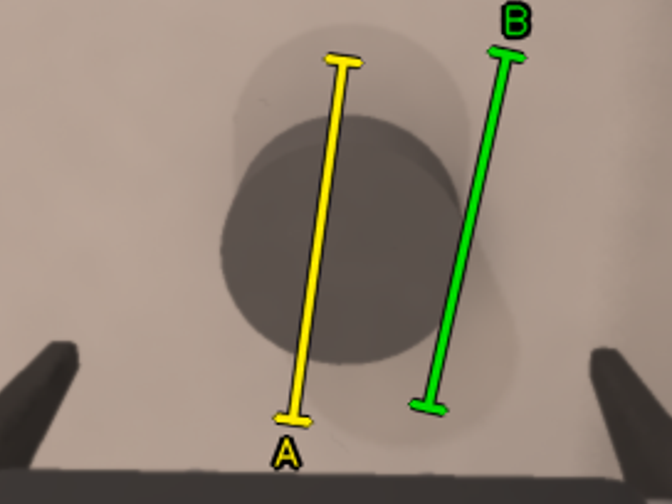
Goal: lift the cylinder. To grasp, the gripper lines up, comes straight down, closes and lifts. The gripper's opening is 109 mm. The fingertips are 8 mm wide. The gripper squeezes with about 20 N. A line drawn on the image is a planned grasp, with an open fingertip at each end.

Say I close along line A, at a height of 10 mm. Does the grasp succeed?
Yes
